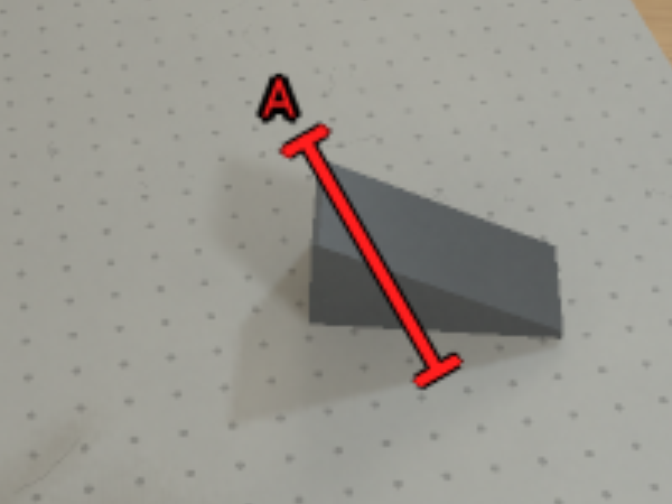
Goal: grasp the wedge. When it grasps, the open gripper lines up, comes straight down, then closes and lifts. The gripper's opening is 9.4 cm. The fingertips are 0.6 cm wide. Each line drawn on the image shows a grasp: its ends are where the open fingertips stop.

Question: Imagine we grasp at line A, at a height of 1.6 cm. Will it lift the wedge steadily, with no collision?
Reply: Yes.
